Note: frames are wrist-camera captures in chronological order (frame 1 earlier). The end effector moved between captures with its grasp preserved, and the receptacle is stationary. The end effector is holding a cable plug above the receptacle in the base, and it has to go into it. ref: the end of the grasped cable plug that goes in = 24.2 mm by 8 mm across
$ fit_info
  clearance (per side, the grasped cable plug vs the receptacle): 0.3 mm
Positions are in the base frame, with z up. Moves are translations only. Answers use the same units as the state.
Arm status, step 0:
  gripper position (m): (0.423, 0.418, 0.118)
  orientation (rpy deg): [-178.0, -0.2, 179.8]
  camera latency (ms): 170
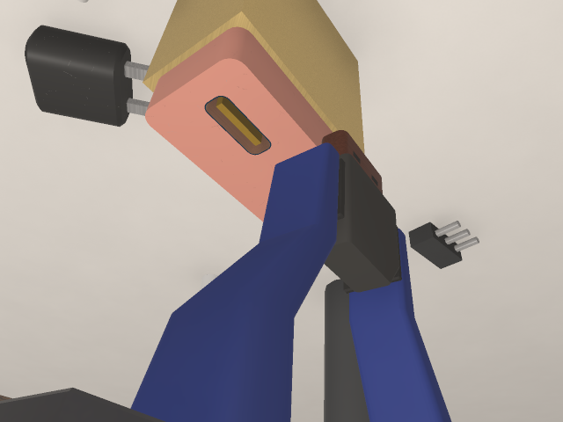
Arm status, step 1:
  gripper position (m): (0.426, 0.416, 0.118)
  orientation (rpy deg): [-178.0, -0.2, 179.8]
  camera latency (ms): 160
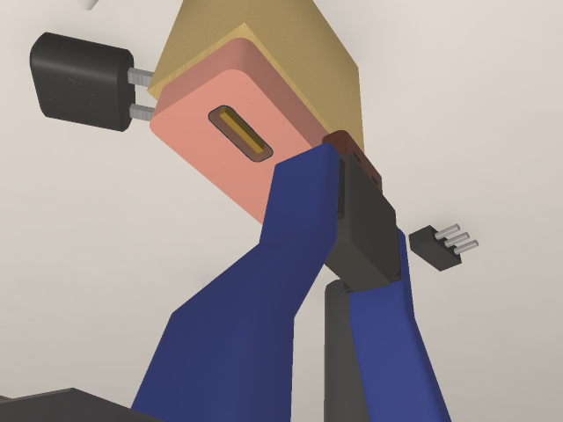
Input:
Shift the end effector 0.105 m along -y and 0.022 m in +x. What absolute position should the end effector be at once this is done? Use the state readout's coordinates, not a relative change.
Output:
(0.448, 0.311, 0.118)

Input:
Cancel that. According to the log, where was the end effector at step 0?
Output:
(0.423, 0.418, 0.118)
